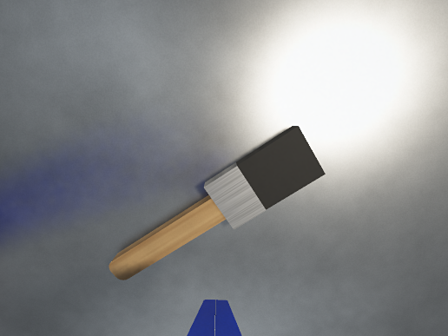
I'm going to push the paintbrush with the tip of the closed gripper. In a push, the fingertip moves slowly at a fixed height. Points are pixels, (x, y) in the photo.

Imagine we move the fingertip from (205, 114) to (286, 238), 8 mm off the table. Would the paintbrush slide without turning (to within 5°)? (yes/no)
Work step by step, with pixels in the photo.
In the photo, it goes mostly down.
The center of mass is at (220, 205).
The push's line passes right of the center of mass.
Pushing down, right of the center of mass, turns it clockwise.
Answer: no
